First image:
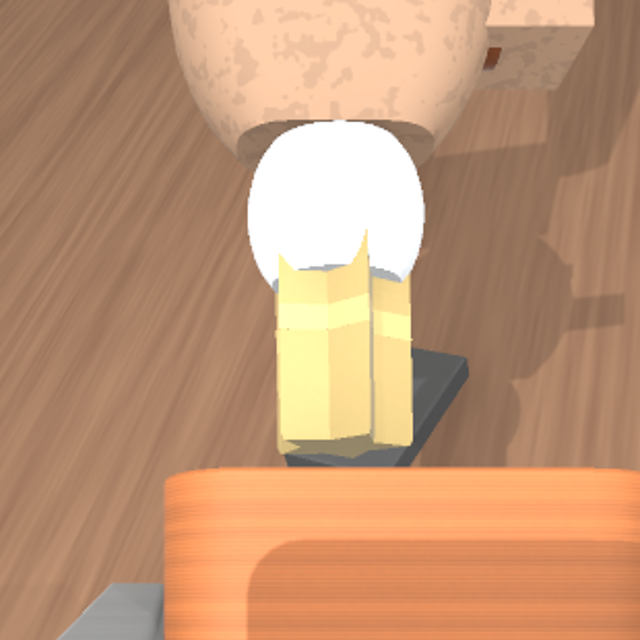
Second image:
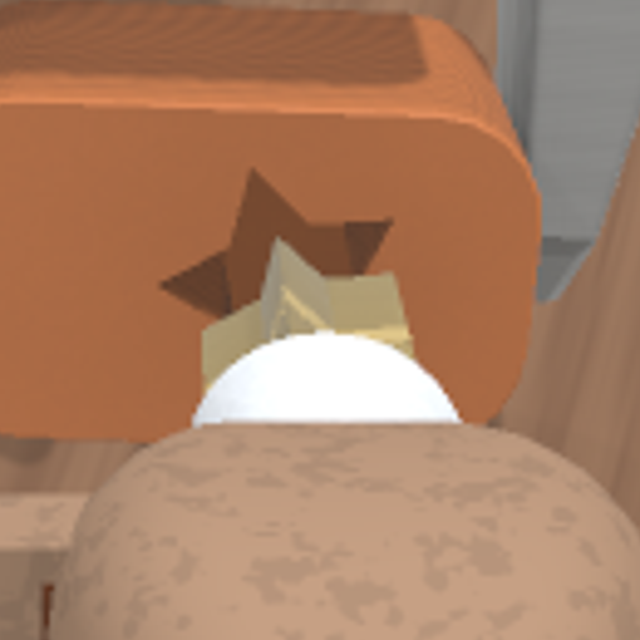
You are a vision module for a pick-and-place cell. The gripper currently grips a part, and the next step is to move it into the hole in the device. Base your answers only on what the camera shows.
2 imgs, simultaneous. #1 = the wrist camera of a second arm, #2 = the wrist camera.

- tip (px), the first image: (339, 446)
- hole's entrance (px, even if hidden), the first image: (354, 487)
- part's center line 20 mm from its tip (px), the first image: (336, 260)
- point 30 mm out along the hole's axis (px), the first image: (353, 204)
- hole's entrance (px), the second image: (284, 289)
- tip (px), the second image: (305, 329)
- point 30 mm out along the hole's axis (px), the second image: (300, 449)
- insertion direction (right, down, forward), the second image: [-0.01, -0.54, 0.84]
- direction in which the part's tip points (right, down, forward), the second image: [-0.02, -0.54, 0.84]
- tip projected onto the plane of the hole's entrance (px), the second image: (302, 307)
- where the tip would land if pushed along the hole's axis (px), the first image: (339, 489)
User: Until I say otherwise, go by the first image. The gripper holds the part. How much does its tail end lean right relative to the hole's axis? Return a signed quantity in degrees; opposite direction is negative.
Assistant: -1
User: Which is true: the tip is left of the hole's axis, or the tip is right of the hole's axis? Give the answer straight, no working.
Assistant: left
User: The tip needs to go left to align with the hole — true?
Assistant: no
